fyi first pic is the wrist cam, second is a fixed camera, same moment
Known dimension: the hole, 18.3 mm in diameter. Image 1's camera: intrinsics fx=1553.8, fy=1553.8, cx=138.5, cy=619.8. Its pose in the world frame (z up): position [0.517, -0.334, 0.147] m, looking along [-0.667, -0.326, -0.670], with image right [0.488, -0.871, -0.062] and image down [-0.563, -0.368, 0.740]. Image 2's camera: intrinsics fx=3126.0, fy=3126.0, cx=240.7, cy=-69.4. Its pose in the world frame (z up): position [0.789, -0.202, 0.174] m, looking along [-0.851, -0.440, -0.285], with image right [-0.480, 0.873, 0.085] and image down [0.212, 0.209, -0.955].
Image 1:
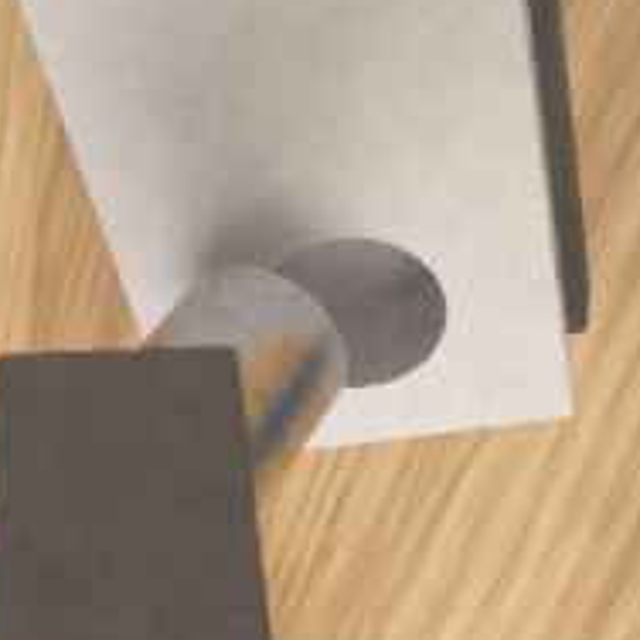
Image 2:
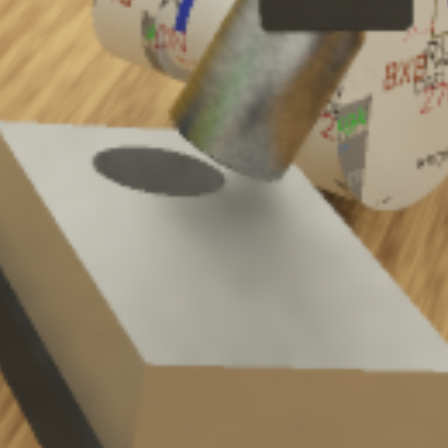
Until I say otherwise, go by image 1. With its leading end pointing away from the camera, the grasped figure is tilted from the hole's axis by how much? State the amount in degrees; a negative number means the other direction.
0
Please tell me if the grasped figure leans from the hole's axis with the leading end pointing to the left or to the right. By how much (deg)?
right, 20 degrees
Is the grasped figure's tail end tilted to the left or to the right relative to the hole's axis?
left
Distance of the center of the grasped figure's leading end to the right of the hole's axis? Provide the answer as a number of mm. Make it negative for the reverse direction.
-8.3
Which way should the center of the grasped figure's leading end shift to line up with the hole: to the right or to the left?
right
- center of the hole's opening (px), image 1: [352, 315]
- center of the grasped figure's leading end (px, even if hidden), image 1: [263, 343]
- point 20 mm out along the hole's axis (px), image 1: [341, 455]
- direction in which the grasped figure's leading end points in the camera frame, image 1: [0.48, -0.67, 0.57]
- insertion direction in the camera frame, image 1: [0.14, -0.75, 0.65]
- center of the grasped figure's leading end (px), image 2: [225, 146]
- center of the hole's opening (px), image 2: [158, 171]
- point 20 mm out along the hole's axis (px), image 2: [181, 31]
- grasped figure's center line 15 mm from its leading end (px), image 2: [280, 53]
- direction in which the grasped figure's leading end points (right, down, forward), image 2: [-0.49, 0.84, 0.22]
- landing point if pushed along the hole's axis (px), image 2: [219, 178]
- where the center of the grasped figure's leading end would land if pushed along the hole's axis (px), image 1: [267, 312]
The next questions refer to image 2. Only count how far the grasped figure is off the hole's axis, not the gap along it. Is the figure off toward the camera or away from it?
away
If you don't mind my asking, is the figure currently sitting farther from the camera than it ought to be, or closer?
farther
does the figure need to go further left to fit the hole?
yes
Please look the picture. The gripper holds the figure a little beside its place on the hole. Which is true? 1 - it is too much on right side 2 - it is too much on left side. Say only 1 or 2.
1
